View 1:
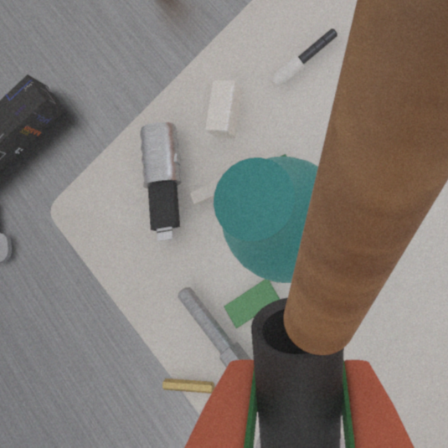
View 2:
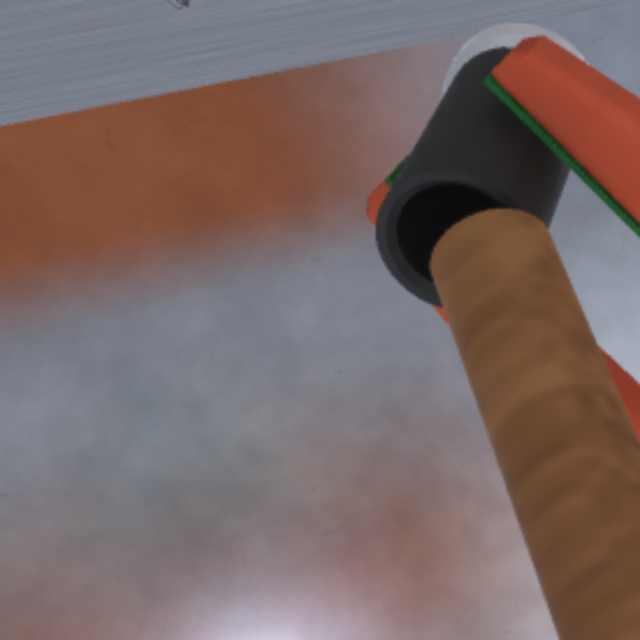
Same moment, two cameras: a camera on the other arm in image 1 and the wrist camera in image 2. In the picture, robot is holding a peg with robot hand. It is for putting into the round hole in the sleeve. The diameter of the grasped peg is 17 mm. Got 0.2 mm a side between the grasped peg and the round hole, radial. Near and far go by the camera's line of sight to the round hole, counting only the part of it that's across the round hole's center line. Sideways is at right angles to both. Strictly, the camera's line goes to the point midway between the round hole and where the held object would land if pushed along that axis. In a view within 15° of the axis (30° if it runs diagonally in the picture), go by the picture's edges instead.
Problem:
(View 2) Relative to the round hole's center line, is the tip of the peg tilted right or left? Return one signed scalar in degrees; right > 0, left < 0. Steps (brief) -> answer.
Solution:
Tip at (489, 250)
50 mm back along its center line: (602, 538)
If it were straight, that would be at (392, 482)
The difference has a component of 220.0 px right
At about 8.91 px/mm, that's 220.0 / 8.91 = 24.7 mm
Its back end leans asin(24.7 / 50) = 30° that way, so its tip points left
Final answer: -30

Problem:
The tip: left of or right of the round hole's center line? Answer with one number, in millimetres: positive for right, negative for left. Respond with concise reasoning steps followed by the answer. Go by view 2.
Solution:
Tip at (489, 250), round hole at (455, 243)
Gap along the axis ≈ 3.9 mm
Pushed straight in, it lands at (495, 236)
Its miss has a component of 33.6 px right
Scale that way ≈ 7.3 px/mm
Offset = 33.6 / 7.3 = 4.6 mm
Final answer: 4.6

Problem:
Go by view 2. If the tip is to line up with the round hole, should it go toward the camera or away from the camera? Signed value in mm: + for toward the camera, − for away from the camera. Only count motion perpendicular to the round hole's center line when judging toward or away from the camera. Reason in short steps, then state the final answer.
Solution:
View 2: tip at (489, 250), round hole at (455, 243)
View 1: tip at (319, 320), round hole at (297, 325)
Let g be the gap along the axis, d the offset away from view 2's camera, and s the offset to the right in view 2
s ≈ 4.6 mm
In view 2 it looks -1.1 mm out along the axis: 0.55 g + 0.83 d - 0.02 s = -1.1
In view 1 it looks 0.9 mm out along the axis: 0.76 g - 0.21 d - 0.62 s = 0.9
Solving: g = 3.9 mm, d = -3.8 mm
Final answer: -3.8

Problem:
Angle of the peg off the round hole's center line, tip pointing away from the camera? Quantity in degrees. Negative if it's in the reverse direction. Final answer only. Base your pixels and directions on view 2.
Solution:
-3
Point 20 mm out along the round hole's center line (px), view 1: (296, 256)
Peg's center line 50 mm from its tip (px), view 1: (368, 199)
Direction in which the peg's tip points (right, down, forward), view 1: [-0.11, 0.53, 0.84]
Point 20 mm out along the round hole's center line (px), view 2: (419, 321)
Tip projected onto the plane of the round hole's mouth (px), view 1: (319, 333)
